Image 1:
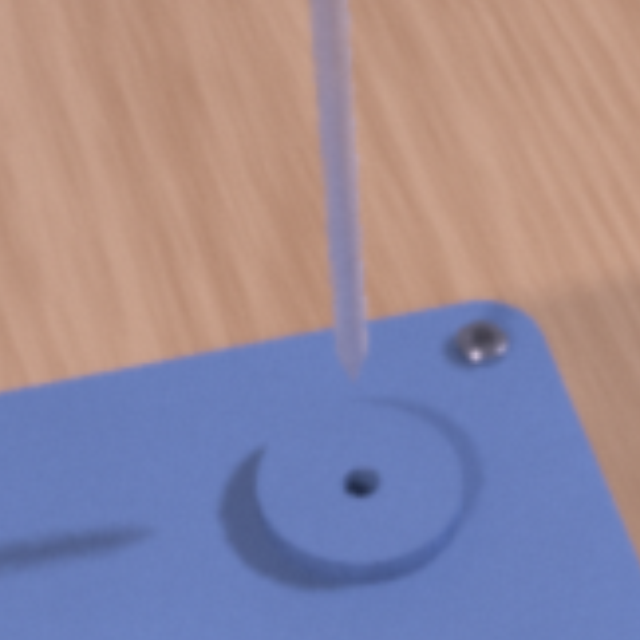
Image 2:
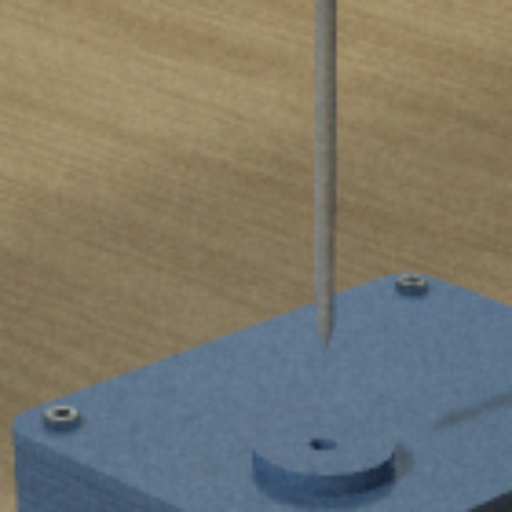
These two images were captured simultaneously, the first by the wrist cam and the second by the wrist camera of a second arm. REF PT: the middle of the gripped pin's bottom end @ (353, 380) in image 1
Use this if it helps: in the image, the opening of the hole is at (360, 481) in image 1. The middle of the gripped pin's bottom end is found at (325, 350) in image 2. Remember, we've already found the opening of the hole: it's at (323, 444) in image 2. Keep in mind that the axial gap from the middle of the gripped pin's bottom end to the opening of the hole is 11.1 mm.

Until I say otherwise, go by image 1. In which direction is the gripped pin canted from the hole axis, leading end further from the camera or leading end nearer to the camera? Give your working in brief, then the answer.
Leading end at (353, 380)
20 mm back along its center line: (339, 166)
If it were straight, that would be at (339, 158)
The difference has a component of 8.2 px nearer to the camera
At about 10.94 px/mm, that's 8.2 / 10.94 = 0.7 mm
Its top leans asin(0.7 / 20) = 2° that way, so its leading end points further from the camera
So: further
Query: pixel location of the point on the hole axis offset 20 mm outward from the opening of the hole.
(348, 289)
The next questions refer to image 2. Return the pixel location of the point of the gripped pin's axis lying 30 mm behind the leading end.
(324, 74)
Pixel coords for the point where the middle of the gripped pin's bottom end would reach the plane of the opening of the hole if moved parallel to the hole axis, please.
(323, 444)
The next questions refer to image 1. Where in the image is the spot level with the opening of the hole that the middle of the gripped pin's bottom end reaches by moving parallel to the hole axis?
(360, 481)
